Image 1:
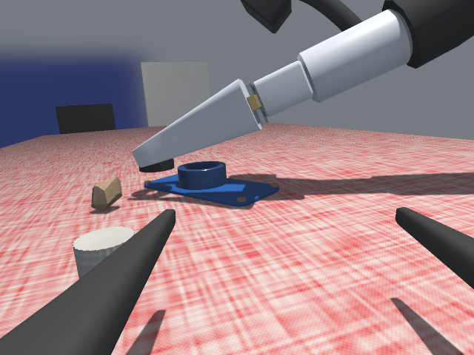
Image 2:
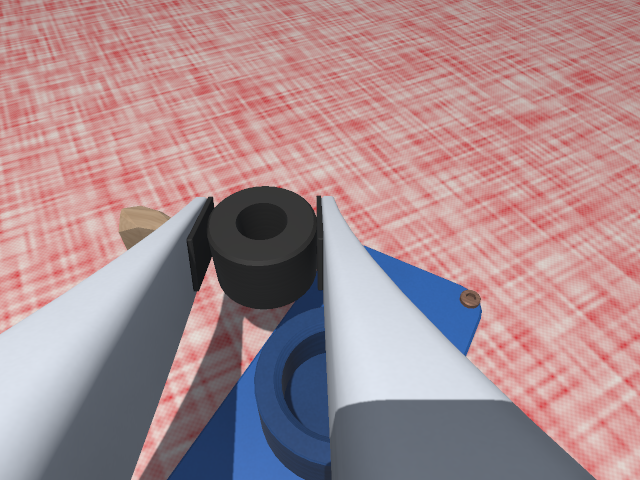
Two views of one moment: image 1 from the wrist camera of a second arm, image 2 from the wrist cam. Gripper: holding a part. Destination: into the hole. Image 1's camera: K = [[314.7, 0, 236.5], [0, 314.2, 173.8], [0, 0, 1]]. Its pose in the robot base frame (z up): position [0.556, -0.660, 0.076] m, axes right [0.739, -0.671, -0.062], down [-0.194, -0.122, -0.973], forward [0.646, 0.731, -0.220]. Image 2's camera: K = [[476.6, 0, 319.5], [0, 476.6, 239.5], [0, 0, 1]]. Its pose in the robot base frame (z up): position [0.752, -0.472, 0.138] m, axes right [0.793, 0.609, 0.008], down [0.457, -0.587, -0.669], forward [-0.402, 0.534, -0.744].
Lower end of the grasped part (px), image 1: (157, 168)
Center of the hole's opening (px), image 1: (201, 165)
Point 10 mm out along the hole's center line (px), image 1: (200, 154)
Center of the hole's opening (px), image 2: (339, 375)
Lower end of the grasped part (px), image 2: (267, 267)
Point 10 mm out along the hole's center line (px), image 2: (341, 357)
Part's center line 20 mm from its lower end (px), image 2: (261, 222)
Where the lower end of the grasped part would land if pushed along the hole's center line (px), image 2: (267, 272)
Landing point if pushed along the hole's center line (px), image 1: (157, 171)
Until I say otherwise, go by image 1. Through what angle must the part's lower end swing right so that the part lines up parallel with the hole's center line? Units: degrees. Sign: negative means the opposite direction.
0
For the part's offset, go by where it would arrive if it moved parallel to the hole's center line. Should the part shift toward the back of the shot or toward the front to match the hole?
Toward the back
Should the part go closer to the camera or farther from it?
Farther
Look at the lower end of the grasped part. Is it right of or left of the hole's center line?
Left
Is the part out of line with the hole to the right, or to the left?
left
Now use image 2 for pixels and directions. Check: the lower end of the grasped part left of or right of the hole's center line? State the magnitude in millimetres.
Left, 19 mm
